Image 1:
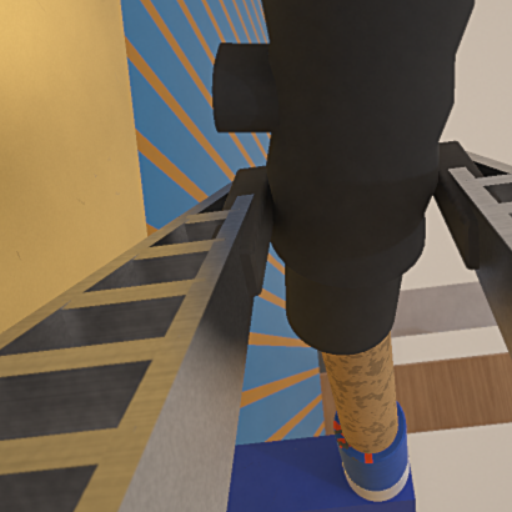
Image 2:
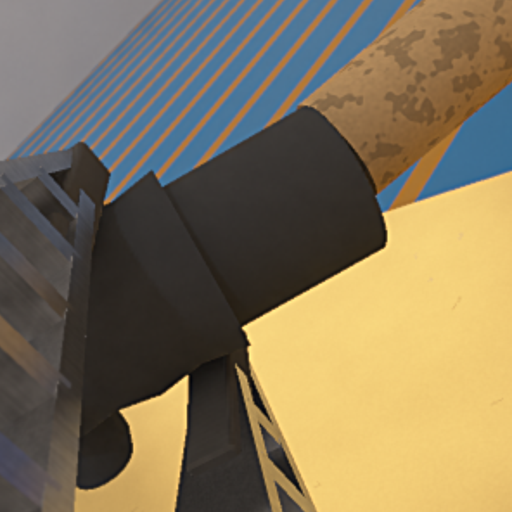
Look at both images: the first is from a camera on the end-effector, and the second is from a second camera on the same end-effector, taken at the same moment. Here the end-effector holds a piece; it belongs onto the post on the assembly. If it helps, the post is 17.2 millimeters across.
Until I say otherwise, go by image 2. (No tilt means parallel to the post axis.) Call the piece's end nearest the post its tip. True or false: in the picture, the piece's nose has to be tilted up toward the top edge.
True
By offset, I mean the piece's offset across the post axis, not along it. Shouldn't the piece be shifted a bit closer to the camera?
No
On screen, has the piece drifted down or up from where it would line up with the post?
Down
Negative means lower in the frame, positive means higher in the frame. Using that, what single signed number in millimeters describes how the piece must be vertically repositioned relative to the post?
+3.5 mm
